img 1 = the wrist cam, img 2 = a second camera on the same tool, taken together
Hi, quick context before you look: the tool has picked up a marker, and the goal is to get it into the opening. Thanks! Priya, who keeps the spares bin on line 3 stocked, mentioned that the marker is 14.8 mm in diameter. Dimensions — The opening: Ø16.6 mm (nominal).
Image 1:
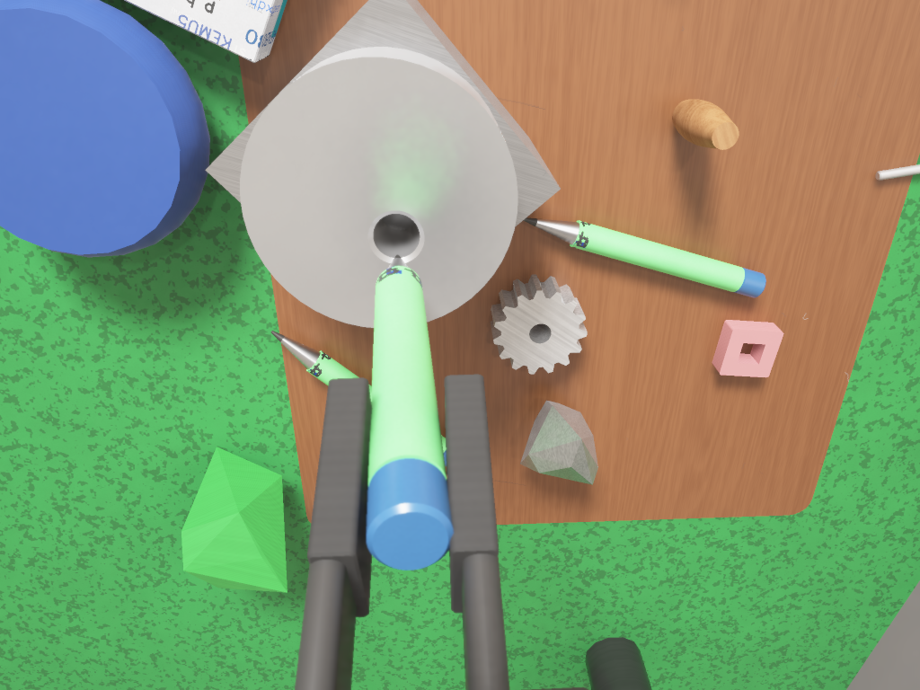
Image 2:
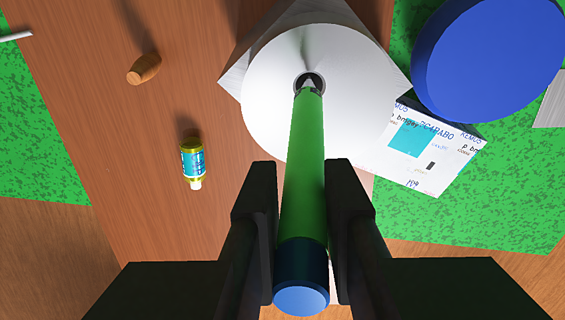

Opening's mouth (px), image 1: (396, 237)
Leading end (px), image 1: (397, 256)
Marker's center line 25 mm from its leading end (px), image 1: (398, 282)
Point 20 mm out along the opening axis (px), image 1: (393, 258)
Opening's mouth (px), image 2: (309, 86)
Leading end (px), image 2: (308, 77)
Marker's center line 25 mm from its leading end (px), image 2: (308, 95)
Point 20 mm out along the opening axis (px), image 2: (310, 100)
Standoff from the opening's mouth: 2 mm
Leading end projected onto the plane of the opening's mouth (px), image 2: (308, 76)
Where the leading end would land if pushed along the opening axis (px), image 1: (397, 254)
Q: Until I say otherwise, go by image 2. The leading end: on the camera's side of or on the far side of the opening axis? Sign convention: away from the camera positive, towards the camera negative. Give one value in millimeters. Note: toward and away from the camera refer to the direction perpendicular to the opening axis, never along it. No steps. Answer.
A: -6
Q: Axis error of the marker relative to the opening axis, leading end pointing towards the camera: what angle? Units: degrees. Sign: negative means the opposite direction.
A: 1
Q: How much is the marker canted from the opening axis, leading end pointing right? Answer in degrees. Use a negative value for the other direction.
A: 3
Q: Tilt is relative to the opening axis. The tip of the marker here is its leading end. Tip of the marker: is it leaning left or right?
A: Right.
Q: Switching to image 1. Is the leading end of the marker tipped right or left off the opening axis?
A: Left
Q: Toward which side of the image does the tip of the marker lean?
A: Left
